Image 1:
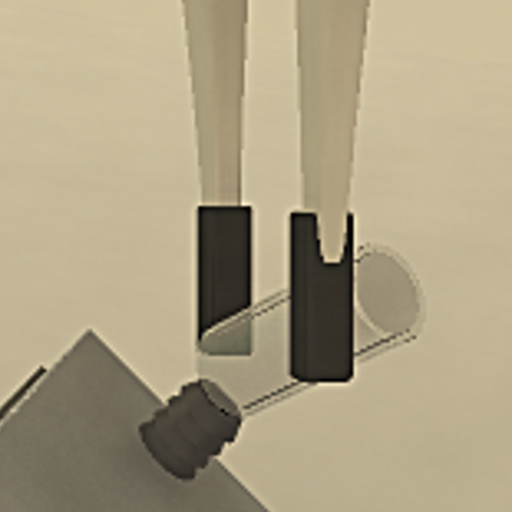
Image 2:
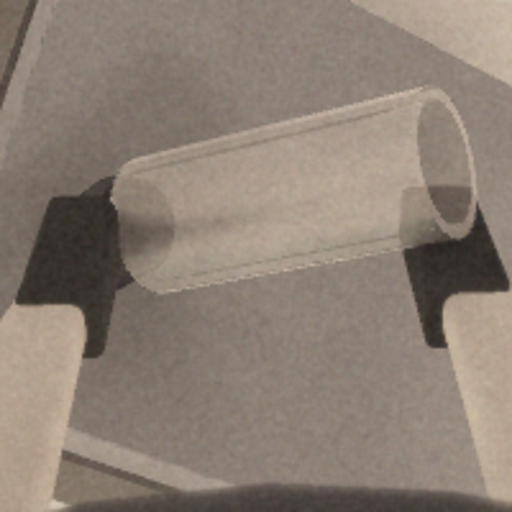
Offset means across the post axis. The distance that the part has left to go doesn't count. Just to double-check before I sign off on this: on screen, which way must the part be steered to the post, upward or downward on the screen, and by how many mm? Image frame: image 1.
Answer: Downward, 2.2 mm
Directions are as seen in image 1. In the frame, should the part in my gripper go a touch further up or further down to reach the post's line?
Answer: down
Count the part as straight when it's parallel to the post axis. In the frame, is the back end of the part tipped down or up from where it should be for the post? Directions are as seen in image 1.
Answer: down
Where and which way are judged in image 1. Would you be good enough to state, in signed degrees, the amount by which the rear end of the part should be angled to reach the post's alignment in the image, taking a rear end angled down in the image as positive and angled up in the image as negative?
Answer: -11°
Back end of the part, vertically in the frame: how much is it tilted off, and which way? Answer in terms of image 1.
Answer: 11°, down
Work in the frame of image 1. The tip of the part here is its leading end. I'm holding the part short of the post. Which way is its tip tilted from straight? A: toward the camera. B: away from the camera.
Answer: B
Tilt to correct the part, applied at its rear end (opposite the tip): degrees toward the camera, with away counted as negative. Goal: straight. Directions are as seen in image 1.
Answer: -28°
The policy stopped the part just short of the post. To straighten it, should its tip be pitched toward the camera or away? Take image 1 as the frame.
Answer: Its tip should be pitched toward the camera.
